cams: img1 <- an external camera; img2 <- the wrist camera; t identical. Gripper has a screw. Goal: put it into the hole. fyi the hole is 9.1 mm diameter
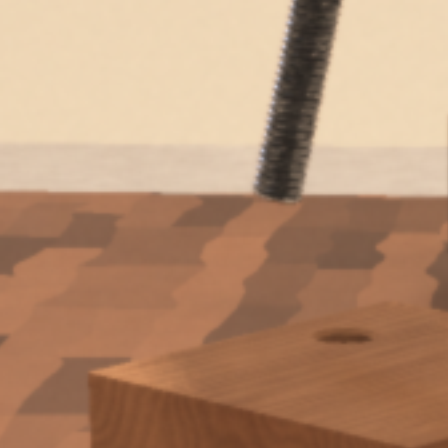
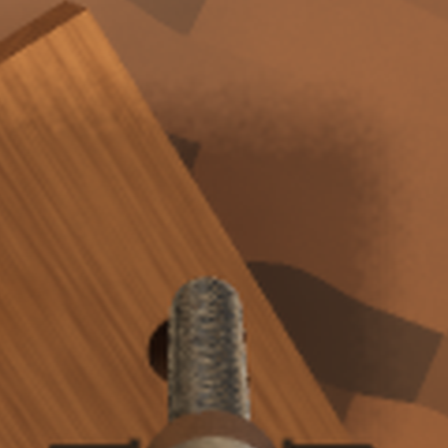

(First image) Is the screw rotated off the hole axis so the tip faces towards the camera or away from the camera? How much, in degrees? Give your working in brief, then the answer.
If it were straight, the screw would be seen about 80° from end-on
It's seen about 73° from end-on
Its back end leans 80 - 73 = 7° towards the camera, so its tip points away from the camera
Answer: 7° away

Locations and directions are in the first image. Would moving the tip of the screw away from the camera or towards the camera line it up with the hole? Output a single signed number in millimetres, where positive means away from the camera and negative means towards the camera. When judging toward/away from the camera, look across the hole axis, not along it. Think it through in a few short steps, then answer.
The first image: tip at [276, 195], hole at [345, 335]
The second image: tip at [206, 308], hole at [184, 352]
Let g be the gap along the axis, d the offset away from the first image's camera, and s the offset to the right in the first image
s ≈ -10.4 mm
In the first image it looks 21.6 mm out along the axis: 0.97 g + 0.23 d = 21.6
In the second image it looks 4.7 mm across the axis (right is positive): 0.67 d - 0.74 s = 4.7
Solving: g = 23.3 mm, d = -4.5 mm
Answer: 4.5
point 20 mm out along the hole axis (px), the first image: [343, 210]
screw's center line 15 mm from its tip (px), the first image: [295, 103]
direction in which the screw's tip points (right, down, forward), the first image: [-0.23, 0.90, 0.36]
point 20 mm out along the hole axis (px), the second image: [215, 397]
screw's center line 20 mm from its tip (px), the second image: [208, 390]
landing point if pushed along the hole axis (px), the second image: [170, 265]
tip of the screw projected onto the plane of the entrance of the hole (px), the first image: [279, 342]
